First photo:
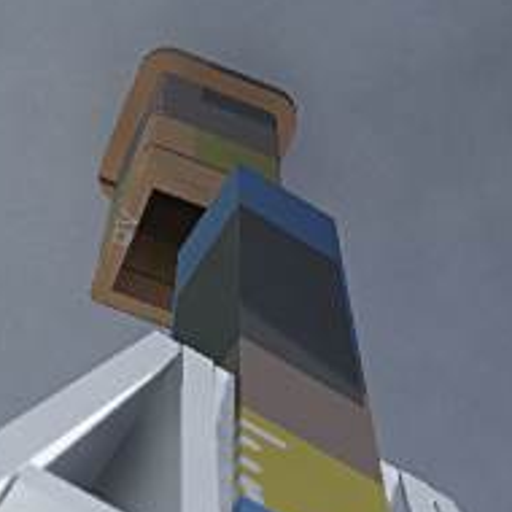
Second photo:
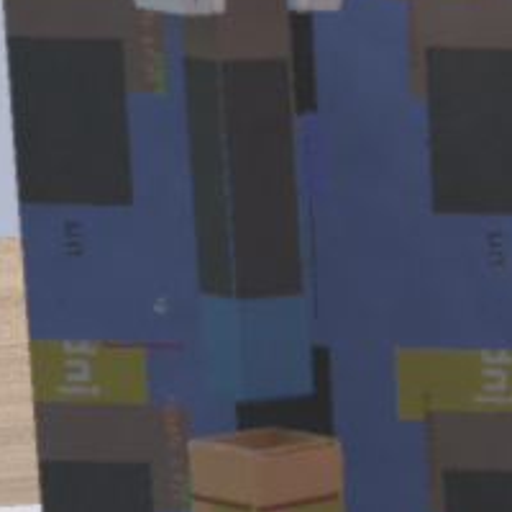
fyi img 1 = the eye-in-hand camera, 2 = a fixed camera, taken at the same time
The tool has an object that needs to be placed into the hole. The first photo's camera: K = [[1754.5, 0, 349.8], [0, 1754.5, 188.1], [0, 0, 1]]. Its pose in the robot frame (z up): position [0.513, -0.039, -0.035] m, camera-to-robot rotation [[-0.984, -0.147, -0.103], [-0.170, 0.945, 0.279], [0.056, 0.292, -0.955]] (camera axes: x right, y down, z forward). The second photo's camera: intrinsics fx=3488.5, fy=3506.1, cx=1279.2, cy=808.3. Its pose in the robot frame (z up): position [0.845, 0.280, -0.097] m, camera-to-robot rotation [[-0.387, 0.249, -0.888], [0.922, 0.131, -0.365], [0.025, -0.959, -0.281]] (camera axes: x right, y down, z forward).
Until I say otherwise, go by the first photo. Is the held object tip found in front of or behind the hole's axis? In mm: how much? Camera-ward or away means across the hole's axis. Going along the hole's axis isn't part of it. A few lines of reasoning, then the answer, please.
The first photo: tip at (256, 233), hole at (186, 259)
The second photo: tip at (260, 396), hole at (264, 439)
Let g be the gap along the axis, d the offset away from the first photo's camera, and s the offset to the right in the first photo
s ≈ 5.7 mm
In the first photo it looks -2.6 mm out along the axis: 0.33 g + 0.94 d - 0.05 s = -2.6
In the second photo it looks 5.3 mm out along the axis: 0.98 g - 0.1 d + 0.15 s = 5.3
Solving: g = 4.1 mm, d = -3.9 mm
So: 3.9 mm in front

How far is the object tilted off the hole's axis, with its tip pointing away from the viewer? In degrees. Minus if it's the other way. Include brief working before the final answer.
If it were straight, the object would be seen about 18° from end-on
It's seen about 18° from end-on
Its rear end leans 18 - 18 = 0°
So: 0

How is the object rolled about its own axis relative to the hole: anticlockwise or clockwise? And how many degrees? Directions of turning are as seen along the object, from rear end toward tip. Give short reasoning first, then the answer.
Across its tip, its midline runs from (214, 208) to (297, 258)
Matched to the hole, that would run from (210, 216) to (301, 251)
So it's rolled about 10° clockwise
So: 10° clockwise
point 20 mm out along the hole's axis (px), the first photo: (177, 350)
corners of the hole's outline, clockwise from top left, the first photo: (152, 187), (262, 229), (219, 330), (110, 290)
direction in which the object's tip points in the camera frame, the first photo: [-0.06, -0.28, 0.96]
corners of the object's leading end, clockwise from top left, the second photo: (213, 395), (273, 388), (306, 396), (245, 403)
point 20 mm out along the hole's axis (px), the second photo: (254, 271)
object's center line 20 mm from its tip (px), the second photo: (248, 228)
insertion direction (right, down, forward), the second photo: [-0.03, 0.96, 0.28]
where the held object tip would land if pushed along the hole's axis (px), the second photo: (261, 429)
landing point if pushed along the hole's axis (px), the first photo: (256, 218)

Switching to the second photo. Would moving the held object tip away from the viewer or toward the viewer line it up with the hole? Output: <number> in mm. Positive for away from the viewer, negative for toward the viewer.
-6.9

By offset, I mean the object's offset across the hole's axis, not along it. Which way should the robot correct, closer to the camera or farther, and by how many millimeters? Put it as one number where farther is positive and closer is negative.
-6.9 mm
